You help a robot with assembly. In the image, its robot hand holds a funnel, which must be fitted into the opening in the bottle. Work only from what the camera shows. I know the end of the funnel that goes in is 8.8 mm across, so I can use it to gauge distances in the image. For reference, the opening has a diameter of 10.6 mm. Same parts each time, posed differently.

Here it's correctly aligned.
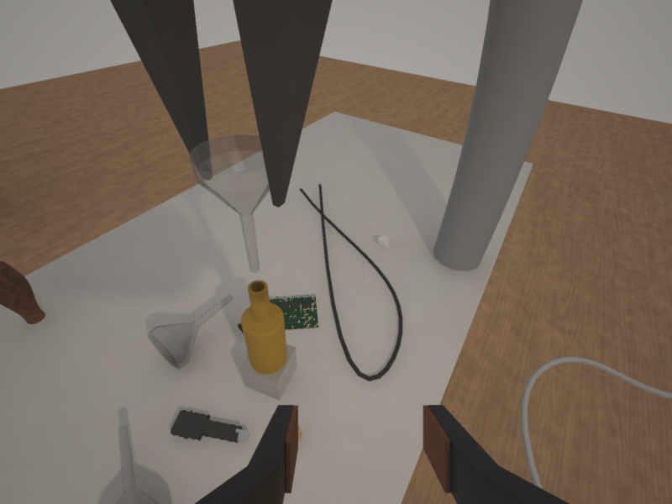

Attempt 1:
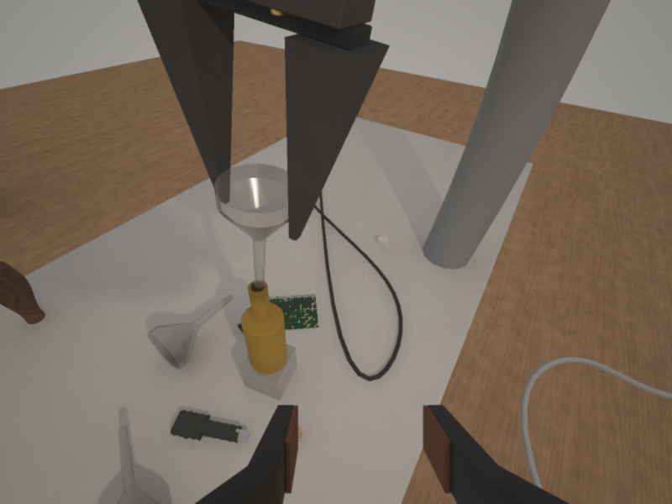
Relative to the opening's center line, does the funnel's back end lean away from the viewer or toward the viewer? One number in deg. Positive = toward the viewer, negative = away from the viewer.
5
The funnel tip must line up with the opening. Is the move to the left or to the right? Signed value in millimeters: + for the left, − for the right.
1.6
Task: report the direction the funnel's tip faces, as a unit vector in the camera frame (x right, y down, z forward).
[-0.14, 0.69, 0.71]

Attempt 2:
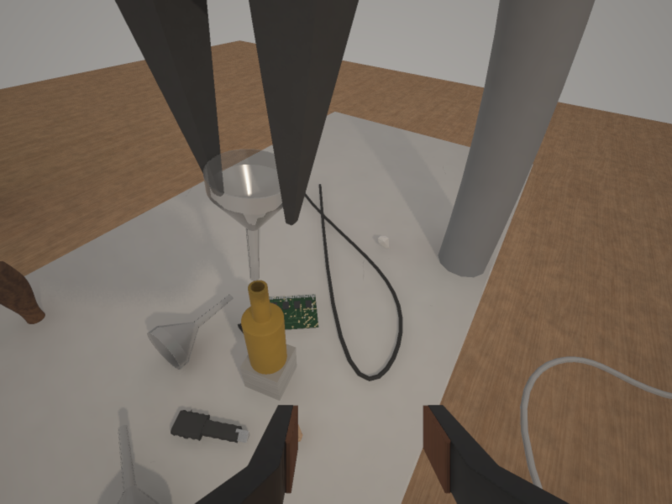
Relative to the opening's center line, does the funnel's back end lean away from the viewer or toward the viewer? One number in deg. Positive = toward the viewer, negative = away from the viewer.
5
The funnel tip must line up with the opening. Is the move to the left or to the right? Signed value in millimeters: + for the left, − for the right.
-1.1
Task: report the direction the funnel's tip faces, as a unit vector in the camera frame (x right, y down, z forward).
[-0.13, 0.70, 0.71]

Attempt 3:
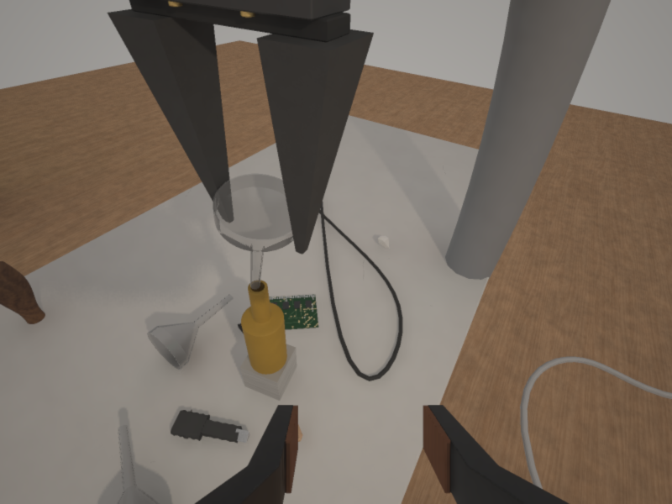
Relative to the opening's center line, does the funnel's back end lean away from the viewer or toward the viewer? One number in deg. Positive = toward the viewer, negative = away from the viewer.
14
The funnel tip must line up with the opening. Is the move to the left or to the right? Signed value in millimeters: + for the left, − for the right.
-1.7
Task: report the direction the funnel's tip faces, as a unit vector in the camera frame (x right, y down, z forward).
[-0.21, 0.57, 0.80]

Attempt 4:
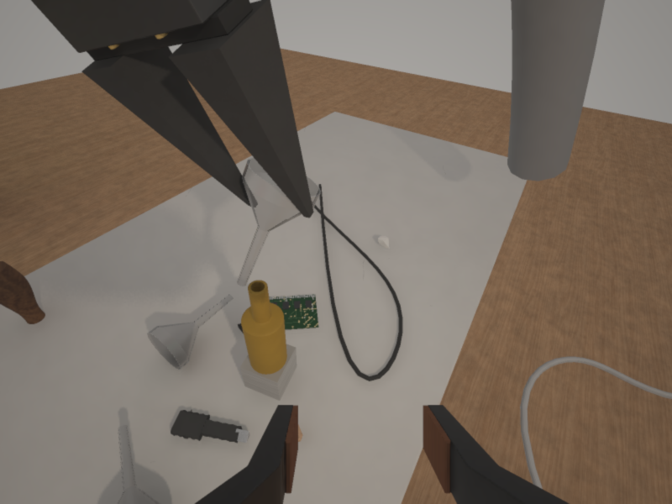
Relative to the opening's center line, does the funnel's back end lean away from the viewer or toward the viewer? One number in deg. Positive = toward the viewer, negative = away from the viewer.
-5
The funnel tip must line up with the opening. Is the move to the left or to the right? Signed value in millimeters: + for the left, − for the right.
-11.1
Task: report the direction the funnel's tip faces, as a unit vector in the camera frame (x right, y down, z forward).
[-0.42, 0.79, 0.44]

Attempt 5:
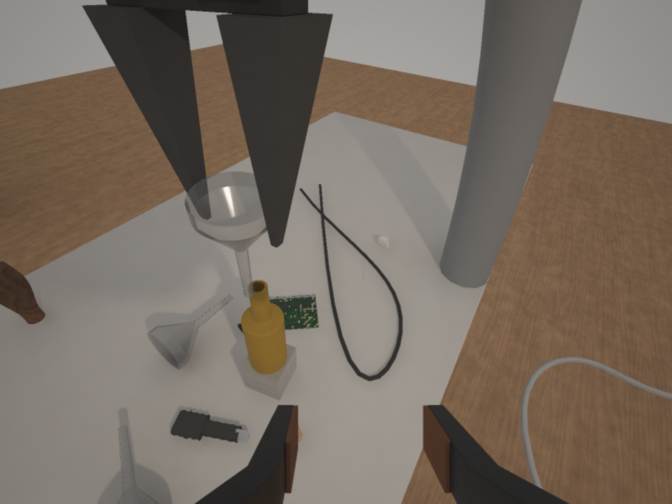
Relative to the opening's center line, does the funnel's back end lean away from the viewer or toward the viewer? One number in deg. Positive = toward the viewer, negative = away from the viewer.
5
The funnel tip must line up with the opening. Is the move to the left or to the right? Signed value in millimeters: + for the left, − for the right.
-7.1
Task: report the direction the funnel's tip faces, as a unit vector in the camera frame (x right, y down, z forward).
[-0.07, 0.68, 0.73]
